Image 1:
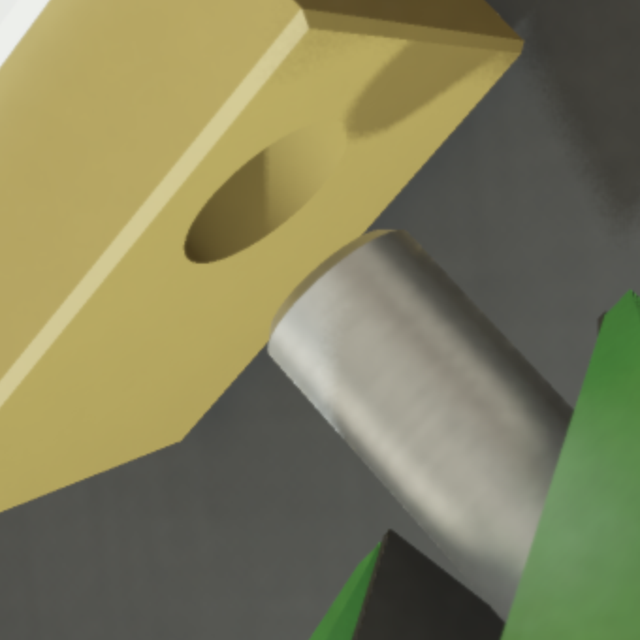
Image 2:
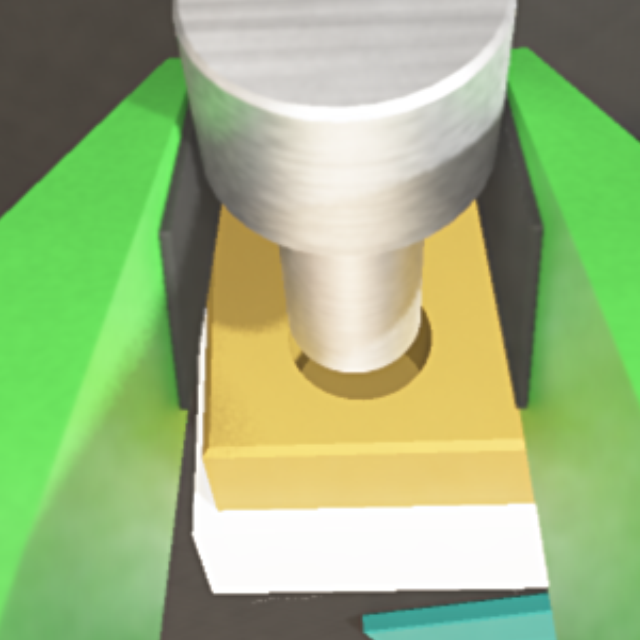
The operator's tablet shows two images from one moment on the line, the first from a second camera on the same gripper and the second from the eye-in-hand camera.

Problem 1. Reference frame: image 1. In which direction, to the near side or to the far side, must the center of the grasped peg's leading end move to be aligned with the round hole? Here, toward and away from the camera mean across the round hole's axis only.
Far side
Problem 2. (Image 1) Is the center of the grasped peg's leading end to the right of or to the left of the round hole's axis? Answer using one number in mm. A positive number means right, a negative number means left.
-1.1
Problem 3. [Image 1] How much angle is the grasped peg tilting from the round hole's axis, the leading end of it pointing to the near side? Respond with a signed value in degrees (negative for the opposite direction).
0
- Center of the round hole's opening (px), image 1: (269, 193)
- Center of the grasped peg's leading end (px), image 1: (331, 282)
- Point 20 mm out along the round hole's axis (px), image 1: (429, 371)
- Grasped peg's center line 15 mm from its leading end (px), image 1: (460, 425)
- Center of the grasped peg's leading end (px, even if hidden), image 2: (354, 319)
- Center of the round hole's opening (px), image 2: (359, 335)
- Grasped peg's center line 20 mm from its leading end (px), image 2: (349, 210)
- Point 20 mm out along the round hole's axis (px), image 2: (358, 238)
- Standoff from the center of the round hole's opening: 10.3 mm
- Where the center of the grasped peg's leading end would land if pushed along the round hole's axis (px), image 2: (355, 364)
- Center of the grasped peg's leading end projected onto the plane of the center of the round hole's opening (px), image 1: (247, 189)
